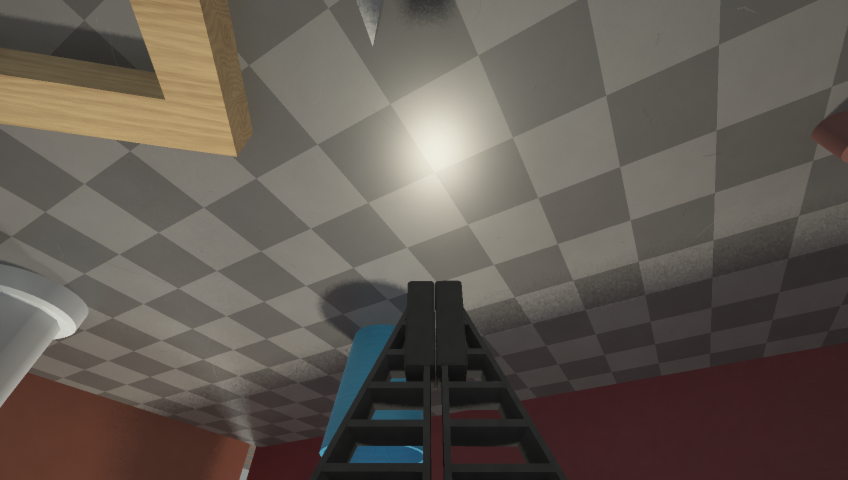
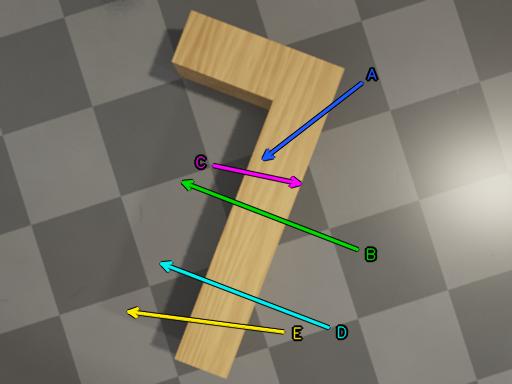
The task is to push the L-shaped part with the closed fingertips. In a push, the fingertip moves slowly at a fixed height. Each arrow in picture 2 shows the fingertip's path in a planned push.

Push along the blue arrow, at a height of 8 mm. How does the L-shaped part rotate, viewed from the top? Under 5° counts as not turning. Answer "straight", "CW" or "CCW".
CCW
